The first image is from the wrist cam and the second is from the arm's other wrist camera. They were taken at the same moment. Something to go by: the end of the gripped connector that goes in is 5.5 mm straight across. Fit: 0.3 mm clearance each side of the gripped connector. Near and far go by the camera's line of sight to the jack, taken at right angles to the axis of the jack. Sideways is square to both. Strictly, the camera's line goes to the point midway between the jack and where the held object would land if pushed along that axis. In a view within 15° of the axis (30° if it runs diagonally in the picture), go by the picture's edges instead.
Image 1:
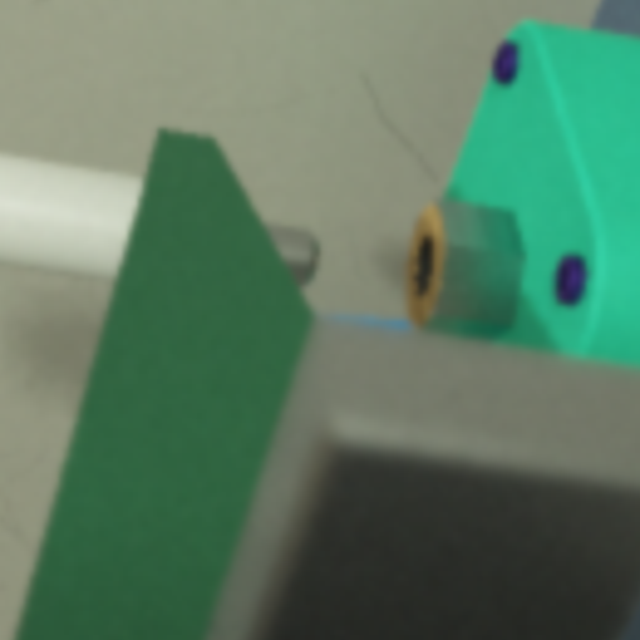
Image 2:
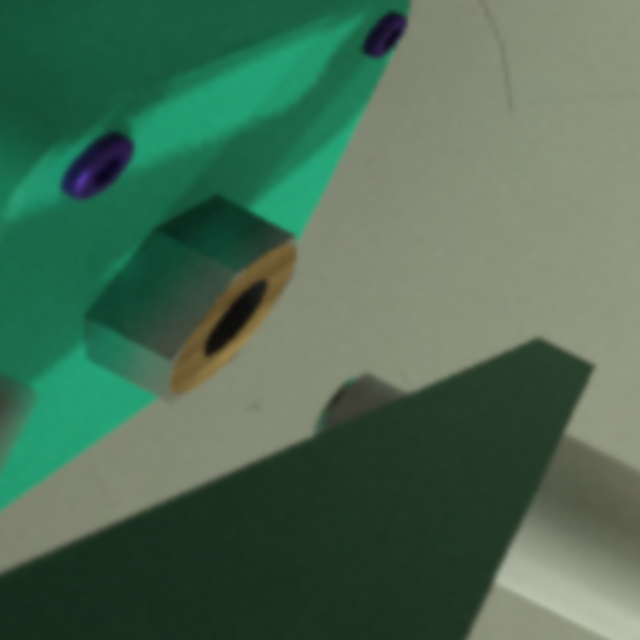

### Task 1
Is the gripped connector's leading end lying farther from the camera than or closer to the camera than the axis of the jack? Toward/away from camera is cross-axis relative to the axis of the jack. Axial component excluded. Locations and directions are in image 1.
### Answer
closer
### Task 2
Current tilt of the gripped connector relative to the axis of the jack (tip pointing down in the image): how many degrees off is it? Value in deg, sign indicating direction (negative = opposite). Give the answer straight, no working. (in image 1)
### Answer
+1
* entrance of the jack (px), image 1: (424, 266)
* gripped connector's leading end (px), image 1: (313, 260)
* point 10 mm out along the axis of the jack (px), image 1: (319, 250)
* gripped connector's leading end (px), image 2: (333, 405)
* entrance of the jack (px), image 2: (236, 316)
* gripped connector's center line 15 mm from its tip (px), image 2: (505, 491)
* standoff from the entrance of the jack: 10.9 mm
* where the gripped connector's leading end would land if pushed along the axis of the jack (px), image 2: (209, 340)
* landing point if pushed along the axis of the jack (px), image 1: (429, 278)
